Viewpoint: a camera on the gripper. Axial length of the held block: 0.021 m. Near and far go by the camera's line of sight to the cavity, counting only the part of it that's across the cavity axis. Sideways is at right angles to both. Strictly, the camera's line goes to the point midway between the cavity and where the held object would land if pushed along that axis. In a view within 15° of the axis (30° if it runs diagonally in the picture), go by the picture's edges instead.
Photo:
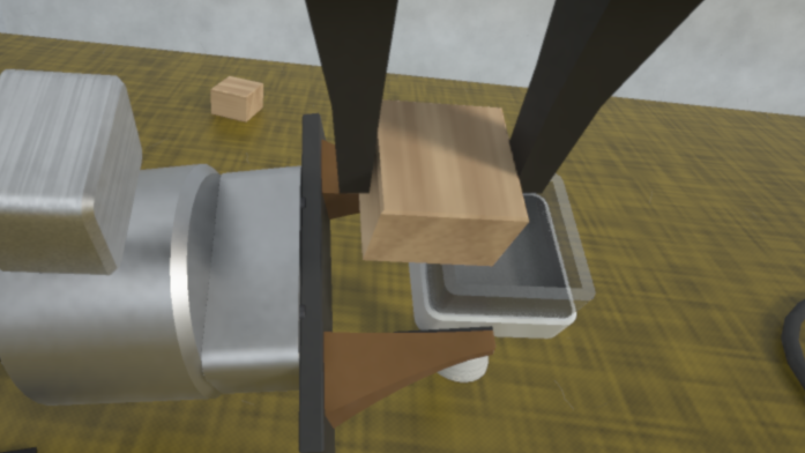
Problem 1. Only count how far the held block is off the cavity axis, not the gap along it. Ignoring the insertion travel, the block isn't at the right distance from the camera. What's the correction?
Move it farther from the camera.
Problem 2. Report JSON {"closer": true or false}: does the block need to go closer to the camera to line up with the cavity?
{"closer": false}
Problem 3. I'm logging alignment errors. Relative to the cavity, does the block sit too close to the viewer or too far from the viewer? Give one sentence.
It sits too close to the viewer.
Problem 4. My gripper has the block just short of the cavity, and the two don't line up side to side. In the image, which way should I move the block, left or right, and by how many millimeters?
Right, 20 mm
